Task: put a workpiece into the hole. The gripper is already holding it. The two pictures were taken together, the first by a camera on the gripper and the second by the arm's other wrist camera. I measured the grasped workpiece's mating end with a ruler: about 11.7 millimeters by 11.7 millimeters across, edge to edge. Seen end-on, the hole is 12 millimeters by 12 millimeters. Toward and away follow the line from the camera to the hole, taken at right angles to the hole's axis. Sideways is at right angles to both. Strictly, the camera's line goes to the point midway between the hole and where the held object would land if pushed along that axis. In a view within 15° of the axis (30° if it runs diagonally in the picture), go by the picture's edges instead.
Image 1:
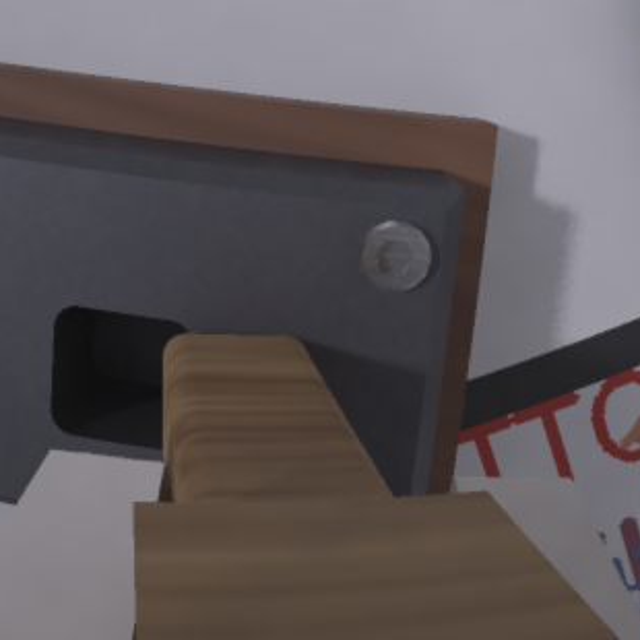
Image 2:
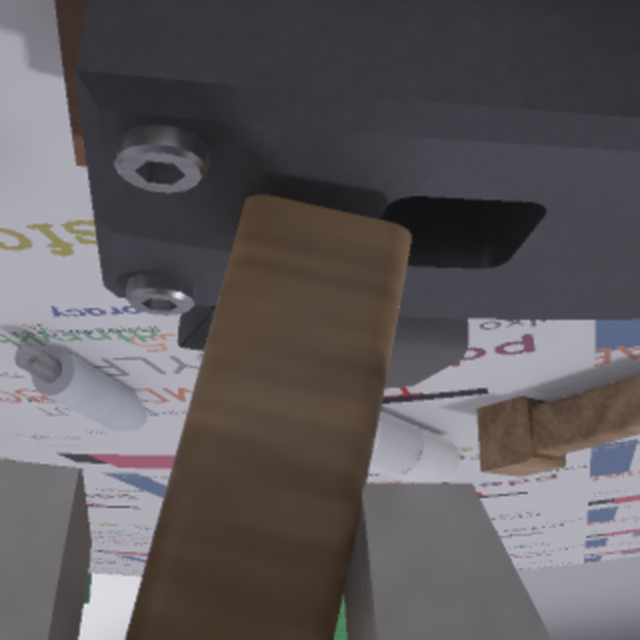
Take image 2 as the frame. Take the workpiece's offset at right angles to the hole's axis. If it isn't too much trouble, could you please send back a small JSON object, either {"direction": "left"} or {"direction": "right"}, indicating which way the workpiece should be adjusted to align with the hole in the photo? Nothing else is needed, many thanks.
{"direction": "right"}
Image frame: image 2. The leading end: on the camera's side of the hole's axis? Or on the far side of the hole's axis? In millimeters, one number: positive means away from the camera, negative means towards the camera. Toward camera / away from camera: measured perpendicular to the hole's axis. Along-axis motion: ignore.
-2.3
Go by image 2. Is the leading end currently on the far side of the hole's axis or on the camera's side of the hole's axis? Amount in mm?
camera's side, 2.3 mm
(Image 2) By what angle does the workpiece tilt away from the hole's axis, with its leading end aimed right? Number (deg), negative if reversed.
11
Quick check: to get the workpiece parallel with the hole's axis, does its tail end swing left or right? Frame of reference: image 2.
right
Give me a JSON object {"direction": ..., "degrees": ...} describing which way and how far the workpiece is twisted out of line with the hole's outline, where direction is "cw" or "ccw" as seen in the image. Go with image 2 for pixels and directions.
{"direction": "ccw", "degrees": 3}
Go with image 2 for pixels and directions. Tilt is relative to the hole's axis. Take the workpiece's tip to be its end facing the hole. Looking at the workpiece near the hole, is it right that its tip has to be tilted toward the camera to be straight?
Yes
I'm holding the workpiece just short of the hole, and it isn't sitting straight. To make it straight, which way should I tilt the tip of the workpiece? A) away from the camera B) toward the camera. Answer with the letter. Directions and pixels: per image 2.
B
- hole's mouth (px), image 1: (119, 379)
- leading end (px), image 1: (234, 401)
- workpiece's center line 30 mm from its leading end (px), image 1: (292, 591)
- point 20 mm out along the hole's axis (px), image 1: (55, 477)
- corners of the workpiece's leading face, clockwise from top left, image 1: (163, 332), (307, 335), (301, 464), (162, 464)
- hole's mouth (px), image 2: (452, 235)
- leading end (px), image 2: (321, 244)
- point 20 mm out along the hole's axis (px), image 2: (468, 500)
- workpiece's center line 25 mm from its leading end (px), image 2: (241, 586)
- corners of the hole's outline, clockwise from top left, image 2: (392, 194), (555, 203), (501, 269), (358, 263)
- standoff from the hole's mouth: 1.3 mm
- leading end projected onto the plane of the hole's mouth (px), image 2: (322, 228)
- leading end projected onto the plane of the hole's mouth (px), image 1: (235, 396)
